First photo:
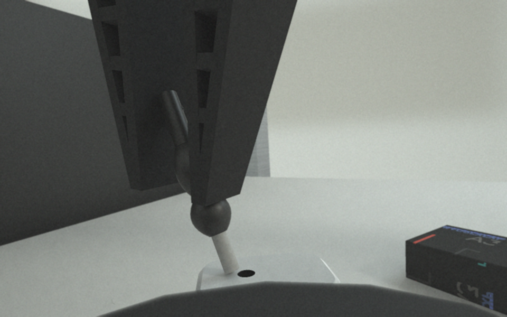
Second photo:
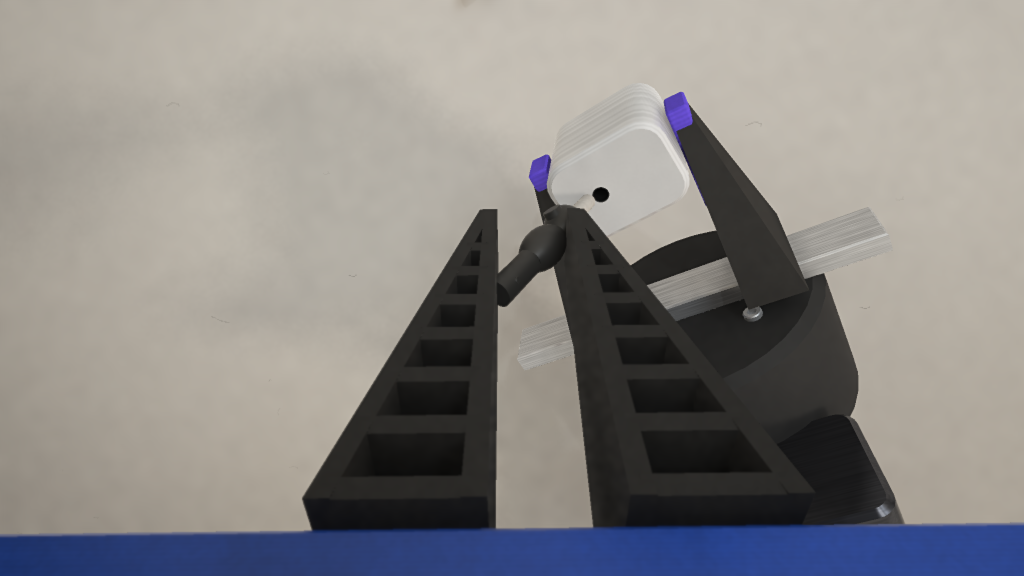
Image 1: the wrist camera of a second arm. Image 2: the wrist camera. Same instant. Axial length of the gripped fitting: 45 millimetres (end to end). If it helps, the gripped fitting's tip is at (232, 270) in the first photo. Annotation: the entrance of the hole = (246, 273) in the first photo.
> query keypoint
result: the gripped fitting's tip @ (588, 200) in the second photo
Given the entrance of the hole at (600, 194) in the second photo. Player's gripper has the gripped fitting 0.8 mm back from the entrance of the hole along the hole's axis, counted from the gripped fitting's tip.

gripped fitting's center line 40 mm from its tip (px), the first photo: (173, 112)
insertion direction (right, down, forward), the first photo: [0.06, 1.00, 0.08]
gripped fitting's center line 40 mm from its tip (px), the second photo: (509, 282)
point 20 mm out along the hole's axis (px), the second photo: (599, 236)
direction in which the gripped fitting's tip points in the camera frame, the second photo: [0.48, -0.51, 0.72]
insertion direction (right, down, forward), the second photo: [0.13, -0.58, 0.81]
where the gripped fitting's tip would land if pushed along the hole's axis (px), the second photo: (588, 199)
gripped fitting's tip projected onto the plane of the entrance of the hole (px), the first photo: (232, 273)
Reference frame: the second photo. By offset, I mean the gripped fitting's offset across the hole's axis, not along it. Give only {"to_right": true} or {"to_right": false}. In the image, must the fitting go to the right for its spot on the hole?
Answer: {"to_right": true}
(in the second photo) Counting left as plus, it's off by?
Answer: 2.9 mm
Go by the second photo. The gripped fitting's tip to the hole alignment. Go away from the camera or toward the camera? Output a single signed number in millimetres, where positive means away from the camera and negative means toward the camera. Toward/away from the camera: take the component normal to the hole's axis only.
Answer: -1.3
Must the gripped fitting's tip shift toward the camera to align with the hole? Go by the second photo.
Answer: yes
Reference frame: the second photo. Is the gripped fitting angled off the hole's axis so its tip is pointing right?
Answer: yes
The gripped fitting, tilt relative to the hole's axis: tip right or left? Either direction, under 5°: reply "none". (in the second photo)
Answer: right
